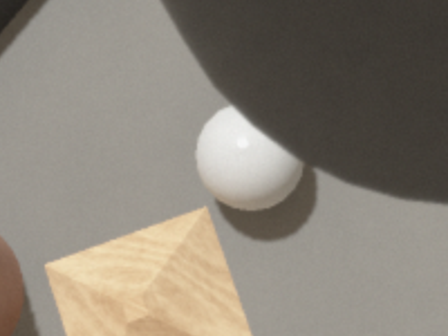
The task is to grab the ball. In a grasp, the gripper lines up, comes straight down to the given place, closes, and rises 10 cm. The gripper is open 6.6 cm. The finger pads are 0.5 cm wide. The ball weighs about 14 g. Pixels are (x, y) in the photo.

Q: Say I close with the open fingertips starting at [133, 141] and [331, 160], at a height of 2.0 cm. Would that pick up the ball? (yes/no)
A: yes
